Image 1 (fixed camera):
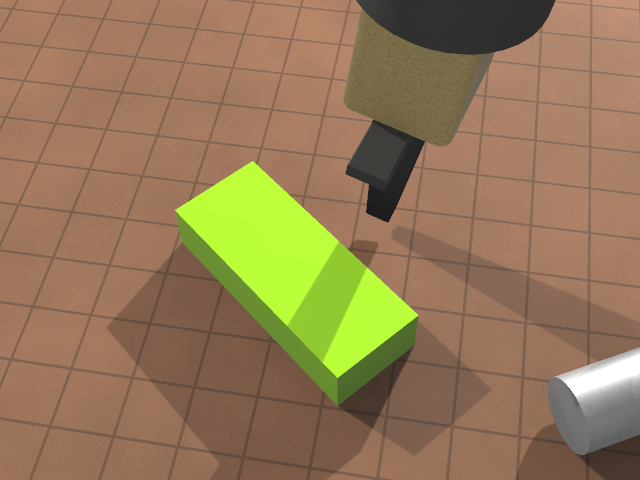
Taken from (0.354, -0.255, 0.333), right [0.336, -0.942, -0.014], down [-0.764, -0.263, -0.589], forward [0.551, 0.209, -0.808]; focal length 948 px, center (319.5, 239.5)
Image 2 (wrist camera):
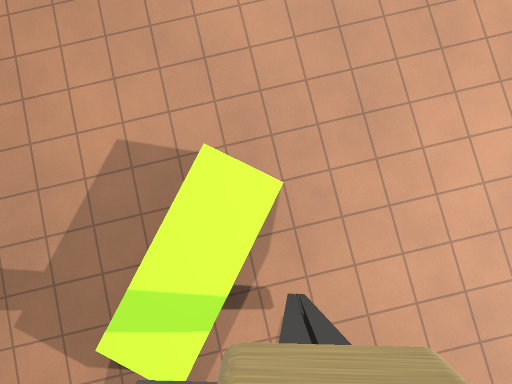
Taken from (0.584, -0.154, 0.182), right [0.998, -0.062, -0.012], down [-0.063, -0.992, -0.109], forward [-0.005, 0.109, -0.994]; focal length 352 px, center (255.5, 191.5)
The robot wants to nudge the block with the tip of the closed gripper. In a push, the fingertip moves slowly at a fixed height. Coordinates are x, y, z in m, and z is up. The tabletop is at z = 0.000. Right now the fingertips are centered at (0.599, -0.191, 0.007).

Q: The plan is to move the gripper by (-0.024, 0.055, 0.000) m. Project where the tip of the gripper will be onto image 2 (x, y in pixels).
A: (238, 193)

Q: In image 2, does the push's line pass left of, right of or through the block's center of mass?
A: Right of it

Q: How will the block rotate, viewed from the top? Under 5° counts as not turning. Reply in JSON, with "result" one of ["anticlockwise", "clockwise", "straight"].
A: {"result": "anticlockwise"}
